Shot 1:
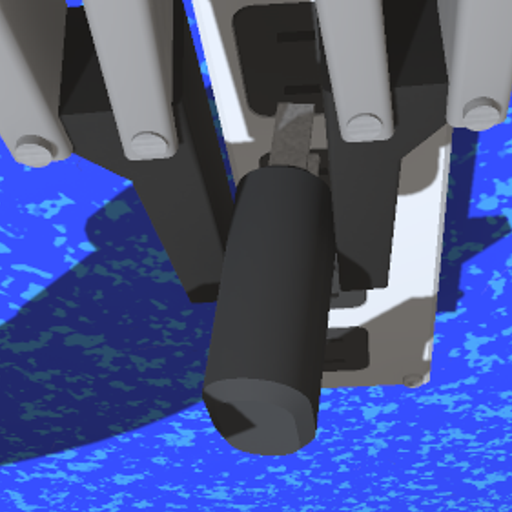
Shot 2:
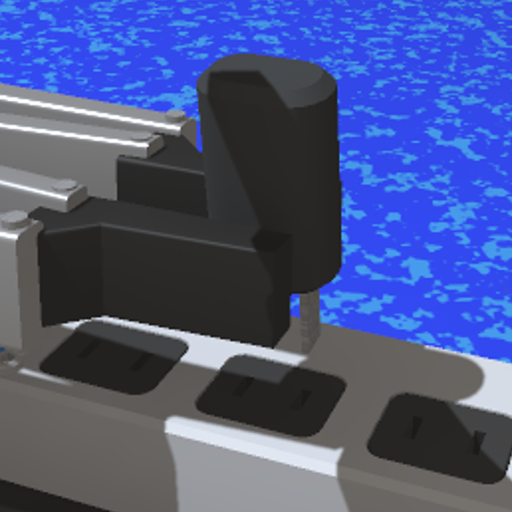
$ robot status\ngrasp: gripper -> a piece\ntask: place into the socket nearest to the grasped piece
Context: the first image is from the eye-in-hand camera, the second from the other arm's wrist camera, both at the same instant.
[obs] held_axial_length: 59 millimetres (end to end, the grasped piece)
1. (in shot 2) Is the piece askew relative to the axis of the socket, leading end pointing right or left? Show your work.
Leading end at (281, 337)
50 mm back along its center line: (268, 116)
If it were straight, that would be at (283, 104)
The difference has a component of 14.8 px left
At about 5.52 px/mm, that's 14.8 / 5.52 = 2.7 mm
Its tail end leans asin(2.7 / 50) = 3° that way, so its leading end points right
So: right
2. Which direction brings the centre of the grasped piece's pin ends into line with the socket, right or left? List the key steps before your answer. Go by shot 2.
Leading end at (281, 337), socket at (272, 393)
Gap along the axis ≈ 13.8 mm
Pushed straight in, it lands at (281, 396)
Its miss has a component of 9.6 px right
Scale that way ≈ 4.92 px/mm
Offset = 9.6 / 4.92 = 2.0 mm
So: left
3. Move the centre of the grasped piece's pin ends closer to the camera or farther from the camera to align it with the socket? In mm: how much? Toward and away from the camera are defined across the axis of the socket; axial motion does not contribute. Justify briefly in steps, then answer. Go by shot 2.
Shot 2: leading end at (281, 337), socket at (272, 393)
Shot 1: leading end at (299, 130), socket at (298, 64)
Let g be the gap along the axis, d the offset away from shot 2's camera, and s the offset to the right in shot 2
s ≈ 2.0 mm
In shot 2 it looks 10.5 mm out along the axis: 0.81 g + 0.59 d = 10.5
In shot 1 it looks 0.0 mm across the axis (right is positive): 0.89 d + 0.46 s = 0.0
Solving: g = 13.7 mm, d = -1.0 mm
So: 1.0 mm farther
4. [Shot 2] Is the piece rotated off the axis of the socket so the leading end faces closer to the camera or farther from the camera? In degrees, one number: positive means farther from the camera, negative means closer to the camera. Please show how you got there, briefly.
If it were straight, the piece would be seen about 57° from end-on
It's seen about 51° from end-on
Its tail end leans 57 - 51 = 6° closer to the camera, so its leading end points farther from the camera
So: +6
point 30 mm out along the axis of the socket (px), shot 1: (300, 196)
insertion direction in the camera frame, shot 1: [-0.03, -0.91, 0.41]
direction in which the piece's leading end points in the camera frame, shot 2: [0.01, 0.90, 0.44]
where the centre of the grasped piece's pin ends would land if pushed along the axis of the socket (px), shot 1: (298, 73)
